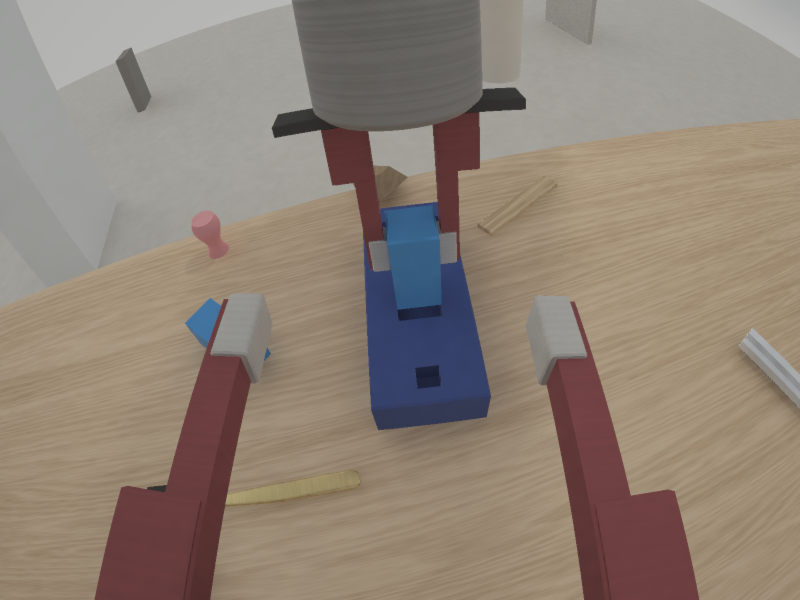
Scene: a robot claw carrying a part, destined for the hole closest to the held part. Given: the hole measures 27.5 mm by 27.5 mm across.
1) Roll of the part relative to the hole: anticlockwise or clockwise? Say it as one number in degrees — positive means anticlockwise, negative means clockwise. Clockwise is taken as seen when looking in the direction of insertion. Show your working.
Across its tip, its midline runs from (397, 293) to (436, 288)
Matched to the hole, that would run from (397, 293) to (436, 288)
So it's rolled about 0°
So: 0
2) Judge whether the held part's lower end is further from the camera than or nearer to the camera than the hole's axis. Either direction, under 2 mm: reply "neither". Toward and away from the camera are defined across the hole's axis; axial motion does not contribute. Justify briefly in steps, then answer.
Tip at (417, 291), hole at (418, 301)
Gap along the axis ≈ 6.8 mm
Pushed straight in, it lands at (418, 297)
Its miss has a component of 3.4 px further from the camera
Scale that way ≈ 1.23 px/mm
Offset = 3.4 / 1.23 = 2.8 mm
So: further
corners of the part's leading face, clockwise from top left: (396, 278), (434, 274), (439, 304), (399, 309)
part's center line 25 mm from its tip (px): (414, 264)
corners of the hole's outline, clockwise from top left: (395, 287), (436, 282), (442, 315), (398, 321)
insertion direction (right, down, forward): [0.09, 0.61, 0.79]
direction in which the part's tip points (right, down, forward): [0.09, 0.61, 0.79]
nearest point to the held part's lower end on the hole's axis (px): (417, 294)
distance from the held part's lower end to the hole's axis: 2.7 mm
